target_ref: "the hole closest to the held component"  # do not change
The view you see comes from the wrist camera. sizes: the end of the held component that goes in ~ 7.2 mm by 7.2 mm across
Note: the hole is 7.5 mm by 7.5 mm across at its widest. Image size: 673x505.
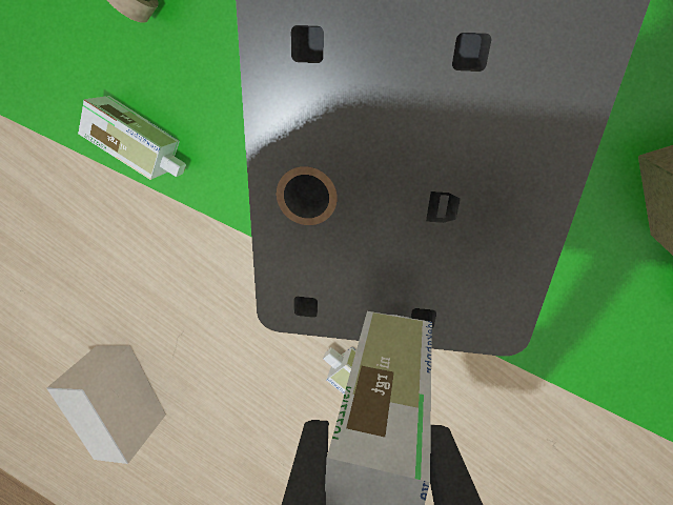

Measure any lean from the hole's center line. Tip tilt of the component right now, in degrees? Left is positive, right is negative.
-5.9°
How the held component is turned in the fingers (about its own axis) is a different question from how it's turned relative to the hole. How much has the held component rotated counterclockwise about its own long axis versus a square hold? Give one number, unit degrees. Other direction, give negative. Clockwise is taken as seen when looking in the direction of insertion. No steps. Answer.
-0.4
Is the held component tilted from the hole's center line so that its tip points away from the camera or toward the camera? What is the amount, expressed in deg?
away, 3.3°
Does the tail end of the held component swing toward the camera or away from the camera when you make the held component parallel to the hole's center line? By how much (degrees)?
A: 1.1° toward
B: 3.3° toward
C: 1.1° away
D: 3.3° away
D
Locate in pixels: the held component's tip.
(397, 325)
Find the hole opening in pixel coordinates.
(423, 318)
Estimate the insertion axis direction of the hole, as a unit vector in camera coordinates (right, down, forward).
[0.11, -0.46, 0.88]
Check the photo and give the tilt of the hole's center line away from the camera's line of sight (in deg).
37.4°
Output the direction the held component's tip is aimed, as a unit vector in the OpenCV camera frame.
[0.22, -0.42, 0.88]
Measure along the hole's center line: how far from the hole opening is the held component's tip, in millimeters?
4 mm
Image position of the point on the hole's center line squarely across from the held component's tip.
(424, 326)
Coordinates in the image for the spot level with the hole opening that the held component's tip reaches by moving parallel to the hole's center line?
(397, 317)
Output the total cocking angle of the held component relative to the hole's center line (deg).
6.7°
